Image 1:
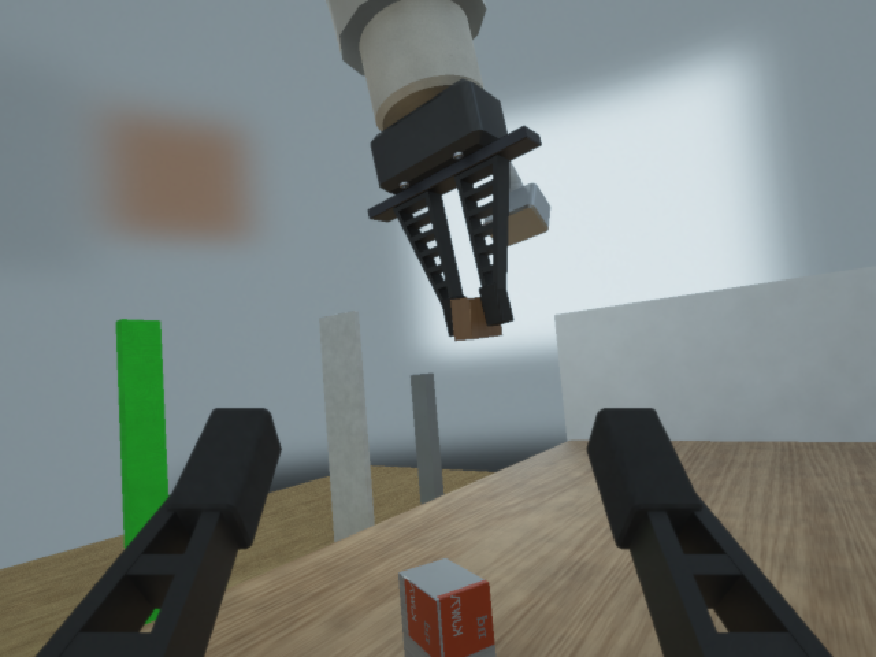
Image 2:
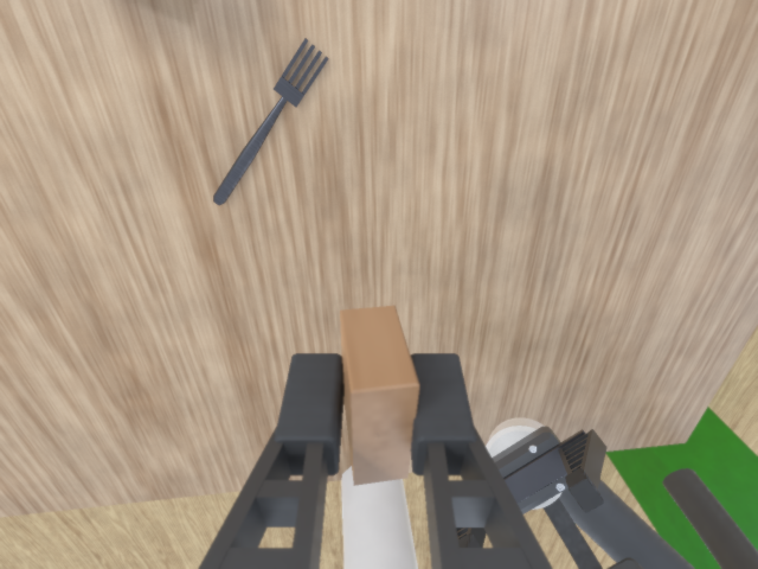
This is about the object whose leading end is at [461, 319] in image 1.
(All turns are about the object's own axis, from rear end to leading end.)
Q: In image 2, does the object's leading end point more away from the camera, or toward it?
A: away

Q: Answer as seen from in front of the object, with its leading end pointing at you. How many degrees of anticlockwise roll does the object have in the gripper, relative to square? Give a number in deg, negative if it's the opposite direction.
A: -9

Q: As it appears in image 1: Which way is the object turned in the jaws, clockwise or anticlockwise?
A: clockwise
